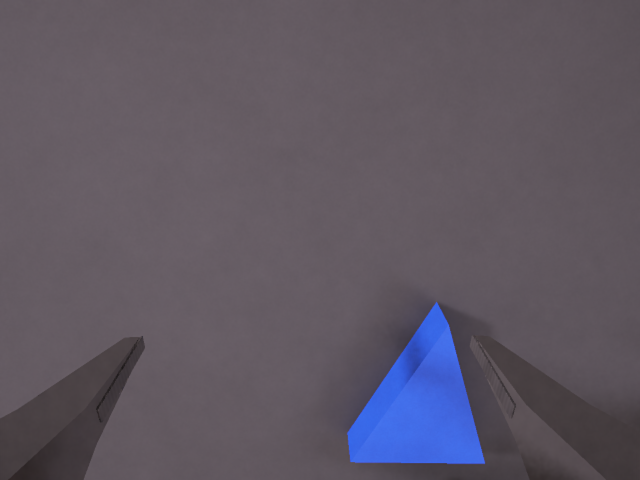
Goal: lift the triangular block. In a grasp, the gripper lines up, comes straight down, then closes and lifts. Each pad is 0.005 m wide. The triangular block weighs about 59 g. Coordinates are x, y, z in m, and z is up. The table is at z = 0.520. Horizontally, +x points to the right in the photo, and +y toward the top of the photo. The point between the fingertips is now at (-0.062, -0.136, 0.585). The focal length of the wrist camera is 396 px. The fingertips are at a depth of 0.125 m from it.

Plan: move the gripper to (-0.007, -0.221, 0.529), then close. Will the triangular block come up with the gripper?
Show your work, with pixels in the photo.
Open fingertips: (317, 401) and (507, 399)
Their height above the table: 0.009 m
Way in: clear.
The fingers overlap it by 0.010 m from their tips.
Width at the pads: 0.047 m
Once gripped, the pads press on it about 20° from head-on.
Weight: about 59 g
Center of mass: (422, 408), 0.005 m horizontally from the middle of where it's gripped
The pads can hold that.
Answer: Yes.
